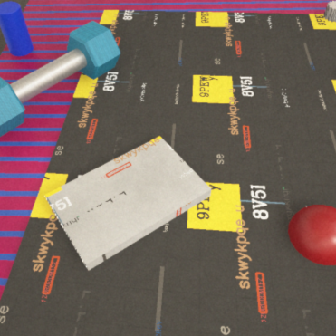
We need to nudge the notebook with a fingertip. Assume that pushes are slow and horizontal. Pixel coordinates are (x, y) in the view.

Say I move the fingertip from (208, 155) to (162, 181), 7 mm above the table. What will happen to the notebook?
It slides along with almost no turn.
